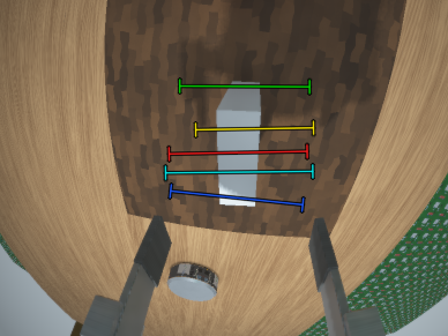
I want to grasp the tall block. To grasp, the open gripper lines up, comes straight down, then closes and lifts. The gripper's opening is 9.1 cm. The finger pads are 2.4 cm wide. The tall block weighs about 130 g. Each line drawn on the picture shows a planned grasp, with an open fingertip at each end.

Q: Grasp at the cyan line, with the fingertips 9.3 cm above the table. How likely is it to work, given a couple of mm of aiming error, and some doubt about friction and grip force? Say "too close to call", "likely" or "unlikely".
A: unlikely
